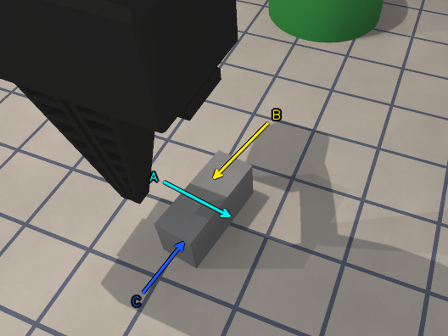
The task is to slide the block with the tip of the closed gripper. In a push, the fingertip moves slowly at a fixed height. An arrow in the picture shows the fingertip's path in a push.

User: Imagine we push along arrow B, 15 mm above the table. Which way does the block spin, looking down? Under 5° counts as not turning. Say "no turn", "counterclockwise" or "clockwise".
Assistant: counterclockwise
